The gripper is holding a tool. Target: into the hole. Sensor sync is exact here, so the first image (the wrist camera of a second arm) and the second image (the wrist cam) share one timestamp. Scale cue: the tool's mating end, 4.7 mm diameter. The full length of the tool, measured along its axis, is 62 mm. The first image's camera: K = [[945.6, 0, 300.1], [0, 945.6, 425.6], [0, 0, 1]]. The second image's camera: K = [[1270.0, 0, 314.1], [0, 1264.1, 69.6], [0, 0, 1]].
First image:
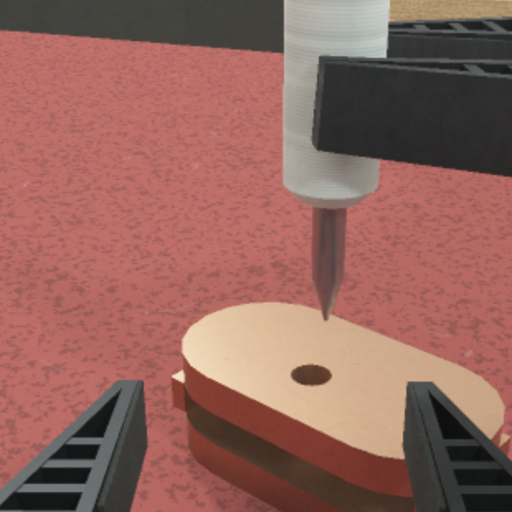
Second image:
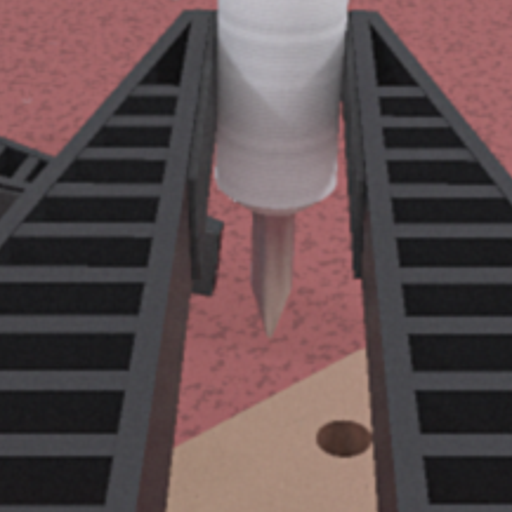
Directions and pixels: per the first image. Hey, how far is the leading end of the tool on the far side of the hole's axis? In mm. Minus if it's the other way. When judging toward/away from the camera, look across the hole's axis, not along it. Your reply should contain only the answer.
-8.4
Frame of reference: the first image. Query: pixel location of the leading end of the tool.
(325, 320)
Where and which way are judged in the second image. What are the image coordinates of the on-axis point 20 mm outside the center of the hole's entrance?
(347, 295)
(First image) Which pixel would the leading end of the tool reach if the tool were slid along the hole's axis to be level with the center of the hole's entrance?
(322, 404)
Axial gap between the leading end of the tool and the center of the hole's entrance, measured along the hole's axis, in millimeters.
14.7 mm
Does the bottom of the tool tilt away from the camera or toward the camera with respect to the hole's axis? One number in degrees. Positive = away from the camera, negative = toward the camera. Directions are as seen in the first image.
-2
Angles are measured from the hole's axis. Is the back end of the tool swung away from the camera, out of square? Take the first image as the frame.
Yes
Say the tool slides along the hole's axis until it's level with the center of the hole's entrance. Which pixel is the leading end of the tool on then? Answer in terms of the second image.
(269, 439)
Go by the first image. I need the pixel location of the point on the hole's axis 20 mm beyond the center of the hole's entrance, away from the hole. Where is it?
(314, 261)
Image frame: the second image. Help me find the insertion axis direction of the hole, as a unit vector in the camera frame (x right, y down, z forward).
[-0.01, 0.91, 0.41]
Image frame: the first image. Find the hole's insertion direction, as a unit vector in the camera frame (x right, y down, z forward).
[-0.02, 0.82, 0.57]
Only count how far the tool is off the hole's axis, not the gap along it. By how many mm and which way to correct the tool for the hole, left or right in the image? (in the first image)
2.0 mm left
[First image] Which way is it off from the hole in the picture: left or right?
Right
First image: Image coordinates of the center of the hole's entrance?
(311, 375)
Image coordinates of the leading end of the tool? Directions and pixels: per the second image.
(269, 335)
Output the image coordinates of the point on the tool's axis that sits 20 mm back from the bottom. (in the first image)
(330, 185)
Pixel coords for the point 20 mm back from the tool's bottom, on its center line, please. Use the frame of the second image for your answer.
(275, 180)
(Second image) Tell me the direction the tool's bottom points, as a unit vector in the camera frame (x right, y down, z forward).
[-0.05, 0.91, 0.41]
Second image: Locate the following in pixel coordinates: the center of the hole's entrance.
(343, 438)
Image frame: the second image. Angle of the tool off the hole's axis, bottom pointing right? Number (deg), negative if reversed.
-2
